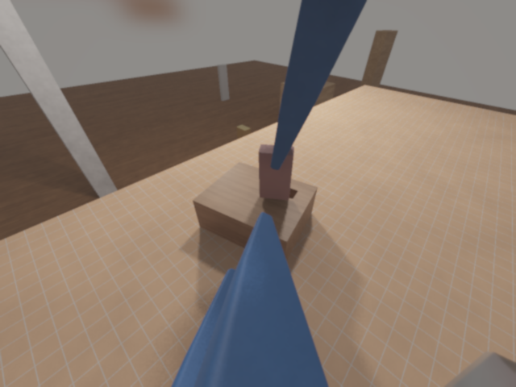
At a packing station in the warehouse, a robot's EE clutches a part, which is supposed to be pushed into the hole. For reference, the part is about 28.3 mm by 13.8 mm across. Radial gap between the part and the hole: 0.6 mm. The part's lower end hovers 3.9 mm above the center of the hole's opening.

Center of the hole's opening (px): [282, 190]
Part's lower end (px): [274, 194]
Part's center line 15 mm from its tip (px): [275, 182]
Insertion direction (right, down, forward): [-0.03, 0.76, 0.65]
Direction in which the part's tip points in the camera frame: [-0.01, 0.74, 0.67]
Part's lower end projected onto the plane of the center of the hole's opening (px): [274, 197]
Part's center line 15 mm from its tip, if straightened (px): [275, 181]
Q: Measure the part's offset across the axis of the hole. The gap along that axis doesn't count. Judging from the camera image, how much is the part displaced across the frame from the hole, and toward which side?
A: 7 mm toward the left
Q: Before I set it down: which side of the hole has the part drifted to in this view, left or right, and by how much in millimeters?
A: Left, 7 millimeters
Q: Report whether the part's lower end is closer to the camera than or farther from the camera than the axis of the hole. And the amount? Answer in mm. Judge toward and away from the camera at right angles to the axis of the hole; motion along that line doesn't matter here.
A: 12 mm closer
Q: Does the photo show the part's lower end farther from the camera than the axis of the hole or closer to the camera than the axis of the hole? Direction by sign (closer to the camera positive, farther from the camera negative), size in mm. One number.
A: +12
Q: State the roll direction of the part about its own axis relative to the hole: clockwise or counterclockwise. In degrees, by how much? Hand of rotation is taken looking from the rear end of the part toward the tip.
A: 20° counterclockwise
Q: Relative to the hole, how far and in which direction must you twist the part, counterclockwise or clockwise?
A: Twist it 20° clockwise.
